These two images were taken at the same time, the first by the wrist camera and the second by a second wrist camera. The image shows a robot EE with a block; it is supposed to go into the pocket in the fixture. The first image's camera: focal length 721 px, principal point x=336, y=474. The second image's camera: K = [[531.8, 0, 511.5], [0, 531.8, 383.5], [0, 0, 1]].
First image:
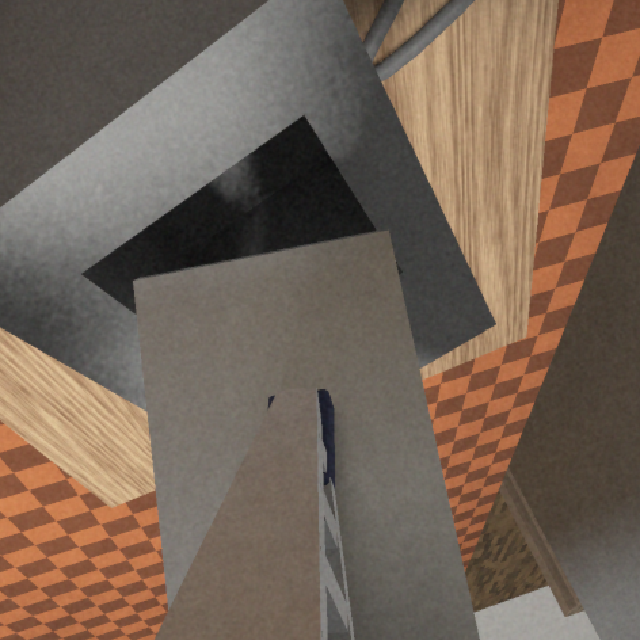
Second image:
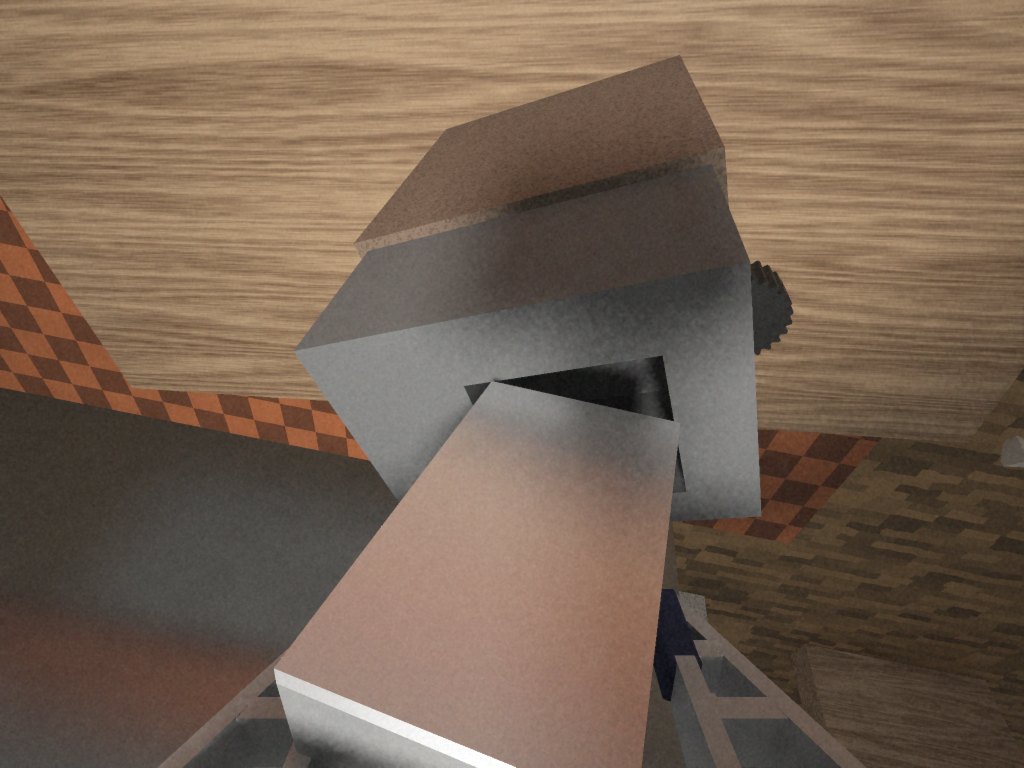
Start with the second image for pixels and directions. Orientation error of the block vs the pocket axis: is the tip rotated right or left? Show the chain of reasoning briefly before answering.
Tip at x=572, y=472
50 mm back along its center line: x=498, y=669
If it were straight, that would be at x=553, y=713
The difference has a component of 56.4 px left
At about 6.37 px/mm, that's 56.4 / 6.37 = 8.9 mm
Its back end leans asin(8.9 / 50) = 10° that way, so its tip points right
=> right

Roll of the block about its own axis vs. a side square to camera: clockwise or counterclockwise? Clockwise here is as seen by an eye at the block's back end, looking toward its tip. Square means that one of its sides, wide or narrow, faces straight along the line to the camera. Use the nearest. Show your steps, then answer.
Across its tip, its midline runs from x=493, y=452 to x=656, y=494
Square to the camera, that would run from x=495, y=442 to x=652, y=504
So it's rolled about 10° counterclockwise
=> counterclockwise

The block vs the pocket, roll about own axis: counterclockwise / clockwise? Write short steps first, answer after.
Across its tip, its midline runs from x=493, y=452 to x=656, y=494
Matched to the pocket, that would run from x=496, y=473 to x=657, y=472
So it's rolled about 19° clockwise
=> clockwise

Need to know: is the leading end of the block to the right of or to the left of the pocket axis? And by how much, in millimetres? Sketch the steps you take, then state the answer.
Tip at x=572, y=472, pocket at x=580, y=441
Gap along the axis ≈ 9.3 mm
Pushed straight in, it lands at x=574, y=443
Its miss has a component of 6.1 px left
Scale that way ≈ 4.14 px/mm
Offset = 6.1 / 4.14 = 1.5 mm
=> left, 1.5 mm

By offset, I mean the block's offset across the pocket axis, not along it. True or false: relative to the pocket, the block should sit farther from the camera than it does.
False

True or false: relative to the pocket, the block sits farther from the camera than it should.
True

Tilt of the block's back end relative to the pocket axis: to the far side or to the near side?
near side

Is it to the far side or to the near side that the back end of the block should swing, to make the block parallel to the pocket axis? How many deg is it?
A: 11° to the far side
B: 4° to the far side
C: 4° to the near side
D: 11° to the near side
A

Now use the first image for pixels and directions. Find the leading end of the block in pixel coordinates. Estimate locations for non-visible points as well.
x=279, y=312

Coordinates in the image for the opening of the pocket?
x=258, y=273

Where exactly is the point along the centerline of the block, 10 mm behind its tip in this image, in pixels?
x=287, y=362

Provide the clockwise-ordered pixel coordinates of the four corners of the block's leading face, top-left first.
x=139, y=277, x=381, y=229, x=385, y=339, x=202, y=374

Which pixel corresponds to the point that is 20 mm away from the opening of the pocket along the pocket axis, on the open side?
x=291, y=354

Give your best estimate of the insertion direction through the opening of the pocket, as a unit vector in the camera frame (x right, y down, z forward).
[-0.33, -0.83, 0.44]

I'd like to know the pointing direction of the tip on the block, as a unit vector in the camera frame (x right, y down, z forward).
[-0.17, -0.95, 0.27]

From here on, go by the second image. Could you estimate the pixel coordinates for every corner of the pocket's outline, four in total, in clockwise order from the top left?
x=463, y=386, x=662, y=355, x=686, y=491, x=520, y=504

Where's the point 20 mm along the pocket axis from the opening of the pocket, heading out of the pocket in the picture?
x=576, y=509

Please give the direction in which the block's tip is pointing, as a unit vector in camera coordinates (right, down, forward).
[0.32, -0.47, 0.82]

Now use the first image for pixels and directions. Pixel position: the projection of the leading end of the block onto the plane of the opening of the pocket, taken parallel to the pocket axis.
x=264, y=276

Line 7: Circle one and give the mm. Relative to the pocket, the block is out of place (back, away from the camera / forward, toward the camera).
Back, away from the camera, 1.5 mm

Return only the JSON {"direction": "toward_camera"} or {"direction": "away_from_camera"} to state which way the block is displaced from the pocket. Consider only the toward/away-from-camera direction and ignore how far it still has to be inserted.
{"direction": "away_from_camera"}

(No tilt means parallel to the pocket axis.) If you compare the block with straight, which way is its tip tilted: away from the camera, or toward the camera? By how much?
Toward the camera, 10 degrees

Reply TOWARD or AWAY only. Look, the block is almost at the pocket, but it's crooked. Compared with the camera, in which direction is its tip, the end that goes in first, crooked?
TOWARD
